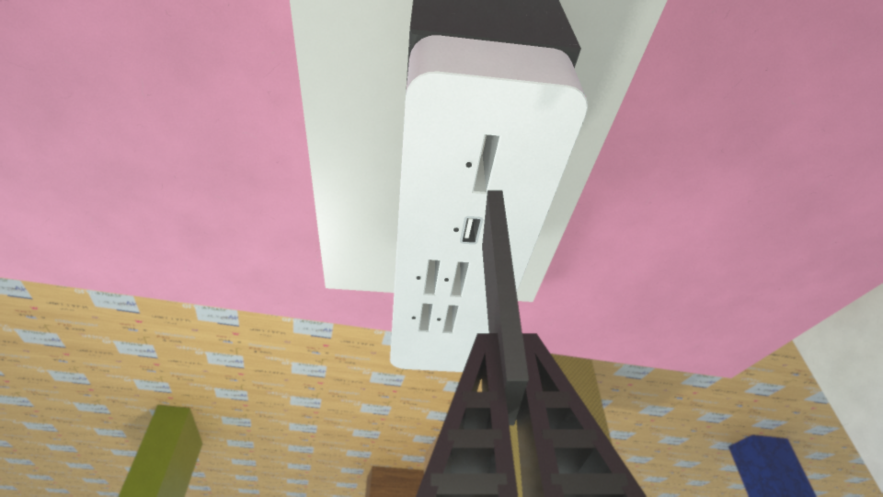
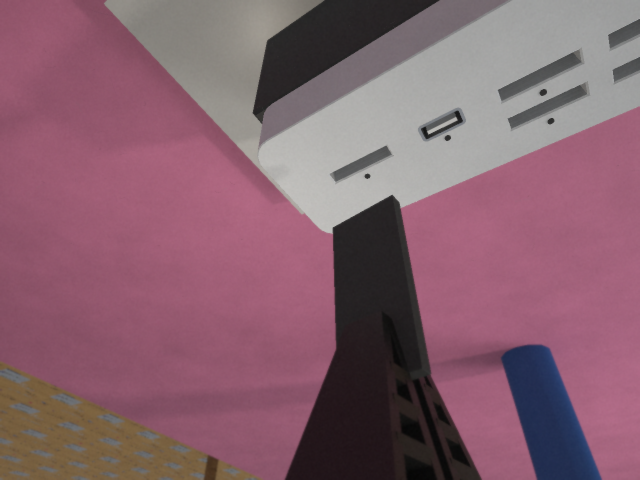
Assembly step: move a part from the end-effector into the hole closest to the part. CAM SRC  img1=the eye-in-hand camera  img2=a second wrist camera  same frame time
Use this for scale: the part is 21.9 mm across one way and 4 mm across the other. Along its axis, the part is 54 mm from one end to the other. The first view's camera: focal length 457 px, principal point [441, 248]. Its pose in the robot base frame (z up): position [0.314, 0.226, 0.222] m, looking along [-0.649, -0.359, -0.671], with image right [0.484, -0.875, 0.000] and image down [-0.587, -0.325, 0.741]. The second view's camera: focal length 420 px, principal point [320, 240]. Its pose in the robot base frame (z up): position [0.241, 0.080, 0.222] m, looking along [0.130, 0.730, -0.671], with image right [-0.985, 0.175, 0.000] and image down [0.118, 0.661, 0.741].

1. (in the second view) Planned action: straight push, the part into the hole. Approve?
No. Turn the part 6° clockwise, as seen from its tail end. Then guide it straight in.
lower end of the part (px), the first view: [491, 219]
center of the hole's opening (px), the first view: [485, 166]
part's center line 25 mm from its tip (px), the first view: [499, 291]
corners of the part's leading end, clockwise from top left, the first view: [487, 189], [502, 189], [495, 246], [481, 246]
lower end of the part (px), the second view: [364, 214]
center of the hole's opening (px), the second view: [360, 165]
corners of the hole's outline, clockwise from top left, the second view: [329, 174], [386, 146], [392, 155], [335, 182]
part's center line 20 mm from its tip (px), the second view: [370, 266]
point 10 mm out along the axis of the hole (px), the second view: [361, 184]
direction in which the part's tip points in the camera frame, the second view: [0.00, -0.74, 0.67]
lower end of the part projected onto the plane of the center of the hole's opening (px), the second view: [359, 165]
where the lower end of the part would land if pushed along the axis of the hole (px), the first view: [485, 165]
